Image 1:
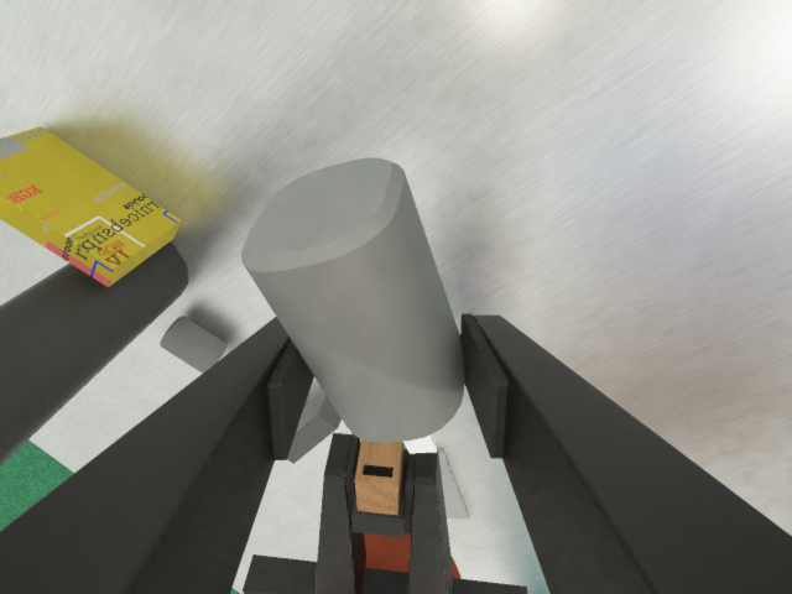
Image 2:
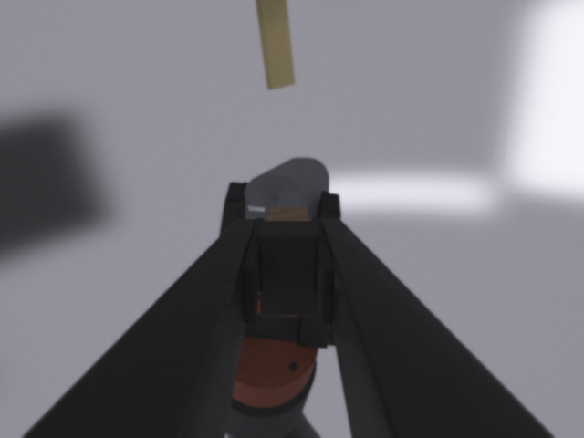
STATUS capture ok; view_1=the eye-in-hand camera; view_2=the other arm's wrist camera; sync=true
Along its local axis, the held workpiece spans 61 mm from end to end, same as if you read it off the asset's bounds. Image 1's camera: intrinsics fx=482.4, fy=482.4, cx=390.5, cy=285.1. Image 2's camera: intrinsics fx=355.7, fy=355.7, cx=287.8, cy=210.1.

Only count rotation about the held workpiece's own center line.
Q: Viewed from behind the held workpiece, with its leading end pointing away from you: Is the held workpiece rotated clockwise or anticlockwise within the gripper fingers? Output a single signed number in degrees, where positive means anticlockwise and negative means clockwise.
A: -9
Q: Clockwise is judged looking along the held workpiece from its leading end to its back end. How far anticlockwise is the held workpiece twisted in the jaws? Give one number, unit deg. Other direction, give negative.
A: 9
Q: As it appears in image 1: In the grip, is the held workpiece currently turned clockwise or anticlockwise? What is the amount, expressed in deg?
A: Clockwise, 9°
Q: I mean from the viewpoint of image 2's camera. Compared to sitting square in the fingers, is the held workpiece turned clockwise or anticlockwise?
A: Anticlockwise
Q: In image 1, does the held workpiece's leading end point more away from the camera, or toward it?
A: Away
